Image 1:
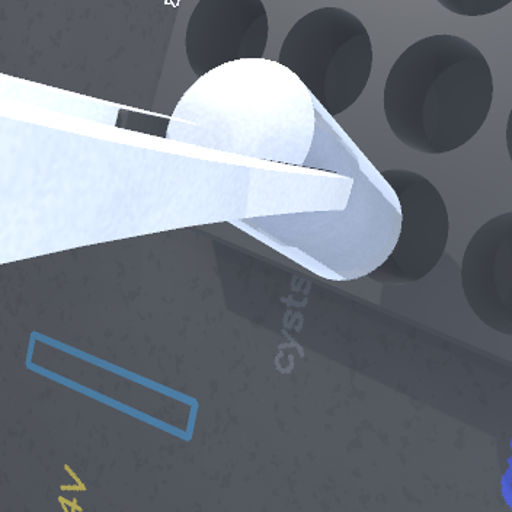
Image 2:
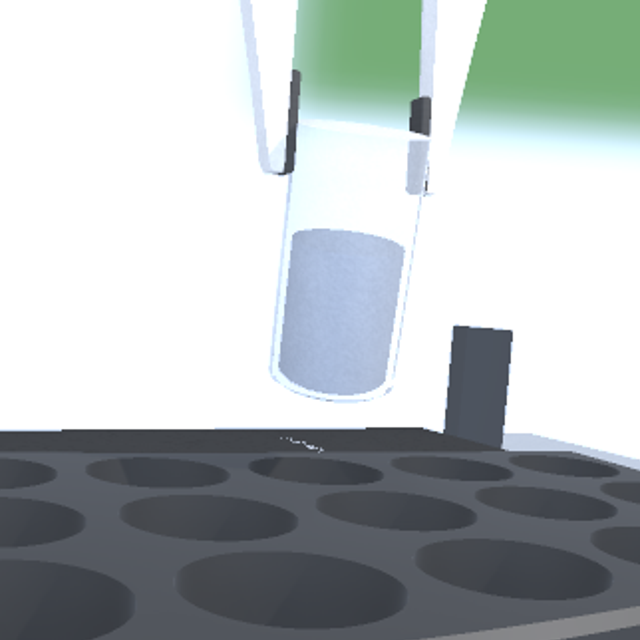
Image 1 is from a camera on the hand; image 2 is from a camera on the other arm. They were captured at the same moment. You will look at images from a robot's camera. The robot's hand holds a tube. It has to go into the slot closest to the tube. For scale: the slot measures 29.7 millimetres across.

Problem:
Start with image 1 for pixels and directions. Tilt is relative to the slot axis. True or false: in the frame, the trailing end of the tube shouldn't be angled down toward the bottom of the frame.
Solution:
False
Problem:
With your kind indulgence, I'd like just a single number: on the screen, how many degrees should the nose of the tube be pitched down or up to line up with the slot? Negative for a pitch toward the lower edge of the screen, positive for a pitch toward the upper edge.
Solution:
+15°
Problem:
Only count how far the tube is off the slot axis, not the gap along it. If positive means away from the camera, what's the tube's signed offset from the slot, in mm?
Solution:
+2.5 mm
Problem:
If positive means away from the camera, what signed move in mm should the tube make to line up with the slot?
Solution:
-2.5 mm
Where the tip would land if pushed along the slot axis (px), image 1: [385, 227]
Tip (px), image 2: [331, 379]
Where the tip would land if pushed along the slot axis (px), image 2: [324, 469]
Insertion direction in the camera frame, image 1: [0.42, 0.02, 0.91]
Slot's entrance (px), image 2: [316, 470]
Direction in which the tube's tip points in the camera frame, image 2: [-0.11, 0.90, 0.42]
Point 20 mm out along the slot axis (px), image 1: [355, 223]
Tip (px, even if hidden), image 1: [347, 224]
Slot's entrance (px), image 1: [394, 227]
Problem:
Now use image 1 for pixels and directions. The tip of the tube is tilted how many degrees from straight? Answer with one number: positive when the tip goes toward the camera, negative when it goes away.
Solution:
-9°
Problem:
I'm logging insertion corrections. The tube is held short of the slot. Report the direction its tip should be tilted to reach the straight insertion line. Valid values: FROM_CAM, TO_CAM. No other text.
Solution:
TO_CAM
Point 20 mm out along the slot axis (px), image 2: [323, 377]
